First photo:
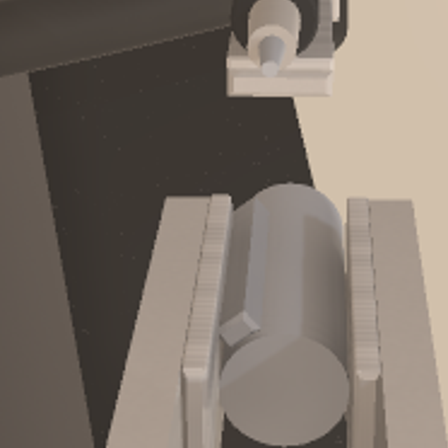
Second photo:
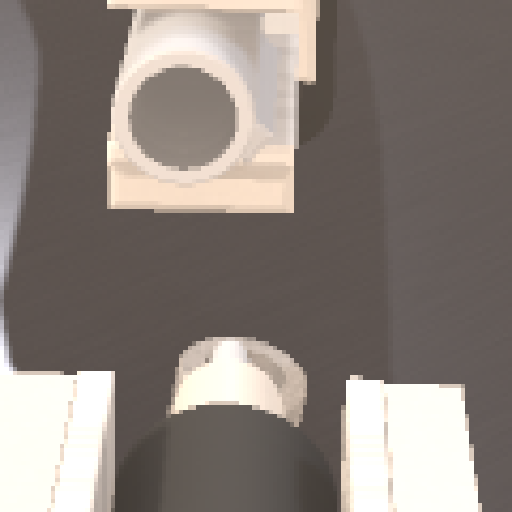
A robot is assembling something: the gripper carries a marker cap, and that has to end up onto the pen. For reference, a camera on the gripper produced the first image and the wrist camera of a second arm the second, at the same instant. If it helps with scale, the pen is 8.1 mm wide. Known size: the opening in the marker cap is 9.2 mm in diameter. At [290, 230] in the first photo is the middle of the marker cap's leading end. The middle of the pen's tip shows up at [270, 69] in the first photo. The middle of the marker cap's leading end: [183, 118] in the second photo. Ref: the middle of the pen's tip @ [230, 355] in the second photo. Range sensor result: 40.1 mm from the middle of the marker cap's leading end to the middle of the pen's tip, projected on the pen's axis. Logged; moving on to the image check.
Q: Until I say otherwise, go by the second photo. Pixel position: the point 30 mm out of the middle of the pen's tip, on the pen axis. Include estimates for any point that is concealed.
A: [235, 203]

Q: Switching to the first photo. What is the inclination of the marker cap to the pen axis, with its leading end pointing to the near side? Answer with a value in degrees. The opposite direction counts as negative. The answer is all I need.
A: -1.2

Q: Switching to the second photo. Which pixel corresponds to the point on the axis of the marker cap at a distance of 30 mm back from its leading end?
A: [199, 16]

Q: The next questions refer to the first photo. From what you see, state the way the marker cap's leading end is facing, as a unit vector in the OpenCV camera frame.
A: [0.01, -0.39, 0.92]

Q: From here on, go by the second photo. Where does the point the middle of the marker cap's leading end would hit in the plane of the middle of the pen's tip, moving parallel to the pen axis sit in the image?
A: [164, 305]

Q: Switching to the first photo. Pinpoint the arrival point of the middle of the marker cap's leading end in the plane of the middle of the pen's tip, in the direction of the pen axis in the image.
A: [295, 100]

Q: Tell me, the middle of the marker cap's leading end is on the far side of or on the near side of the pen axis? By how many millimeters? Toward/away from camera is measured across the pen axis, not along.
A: far side, 4.5 mm

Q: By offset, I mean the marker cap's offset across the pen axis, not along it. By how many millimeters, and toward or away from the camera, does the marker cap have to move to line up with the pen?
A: 4.5 mm toward the camera.

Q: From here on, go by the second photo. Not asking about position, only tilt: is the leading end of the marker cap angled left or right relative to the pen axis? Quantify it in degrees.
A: left, 1.2 deg
